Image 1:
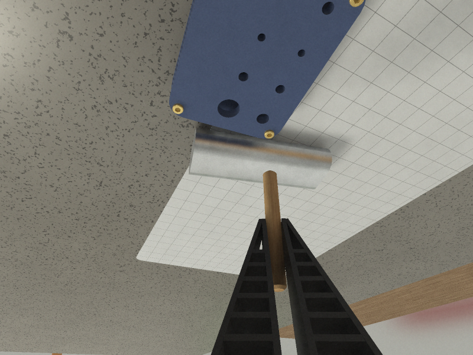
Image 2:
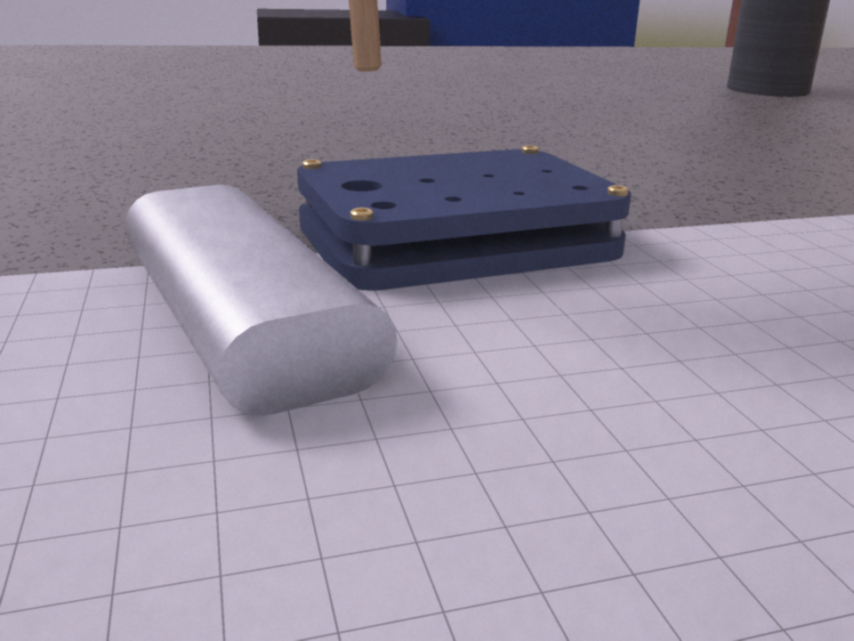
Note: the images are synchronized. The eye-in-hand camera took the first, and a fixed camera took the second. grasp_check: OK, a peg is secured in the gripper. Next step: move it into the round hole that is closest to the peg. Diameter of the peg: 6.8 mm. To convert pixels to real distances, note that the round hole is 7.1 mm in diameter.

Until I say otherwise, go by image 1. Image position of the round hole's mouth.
(262, 118)
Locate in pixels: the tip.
(269, 173)
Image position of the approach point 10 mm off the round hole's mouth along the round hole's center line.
(264, 130)
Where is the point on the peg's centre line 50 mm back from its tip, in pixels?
(276, 274)
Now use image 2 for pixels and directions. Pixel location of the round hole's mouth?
(383, 205)
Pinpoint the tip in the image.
(368, 70)
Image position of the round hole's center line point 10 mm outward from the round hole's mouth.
(383, 168)
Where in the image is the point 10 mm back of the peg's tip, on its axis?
(365, 27)
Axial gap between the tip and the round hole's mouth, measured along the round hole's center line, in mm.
35.3 mm
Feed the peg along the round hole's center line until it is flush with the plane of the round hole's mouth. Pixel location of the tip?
(369, 208)
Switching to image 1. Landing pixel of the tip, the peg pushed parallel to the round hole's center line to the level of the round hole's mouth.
(262, 125)
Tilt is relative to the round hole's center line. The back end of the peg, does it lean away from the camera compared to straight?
Yes
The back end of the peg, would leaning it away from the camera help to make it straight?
No
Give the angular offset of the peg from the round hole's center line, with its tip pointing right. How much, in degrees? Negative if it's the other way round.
3
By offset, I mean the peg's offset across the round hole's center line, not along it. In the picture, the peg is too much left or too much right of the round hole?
Too much left
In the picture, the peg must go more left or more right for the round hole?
More right
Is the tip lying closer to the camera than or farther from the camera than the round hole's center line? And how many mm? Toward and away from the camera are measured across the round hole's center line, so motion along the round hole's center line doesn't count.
farther, 5.0 mm
